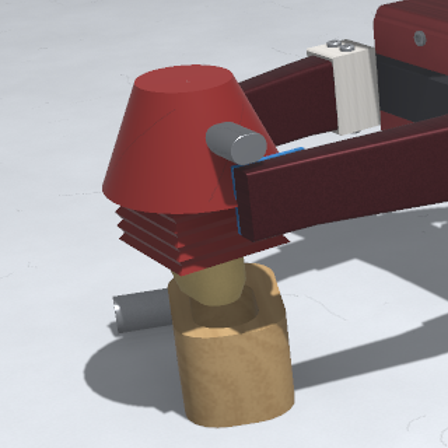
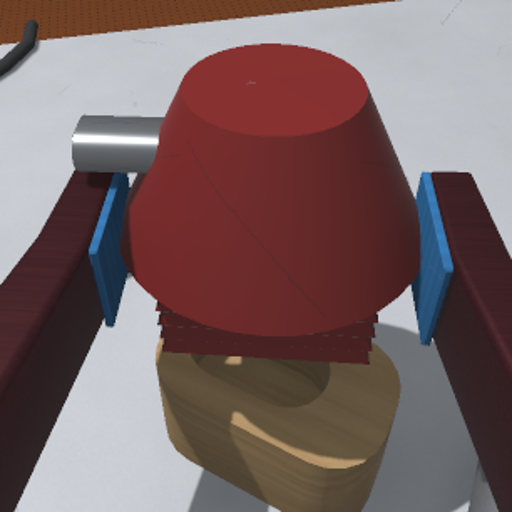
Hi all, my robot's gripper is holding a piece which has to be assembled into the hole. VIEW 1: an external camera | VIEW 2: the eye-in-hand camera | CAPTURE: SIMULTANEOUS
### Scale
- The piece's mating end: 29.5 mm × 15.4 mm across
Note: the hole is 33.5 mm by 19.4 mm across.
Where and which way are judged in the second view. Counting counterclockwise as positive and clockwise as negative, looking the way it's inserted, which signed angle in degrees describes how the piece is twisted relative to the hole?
24.1°

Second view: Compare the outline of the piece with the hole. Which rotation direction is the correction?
Clockwise

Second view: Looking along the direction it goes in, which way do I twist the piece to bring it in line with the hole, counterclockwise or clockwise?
Twist it 24.1° clockwise.

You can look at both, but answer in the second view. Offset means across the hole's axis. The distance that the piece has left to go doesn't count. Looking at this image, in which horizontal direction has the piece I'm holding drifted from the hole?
To the right.

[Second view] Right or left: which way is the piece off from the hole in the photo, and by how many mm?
Right, 1.6 mm

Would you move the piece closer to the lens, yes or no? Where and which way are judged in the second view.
Yes
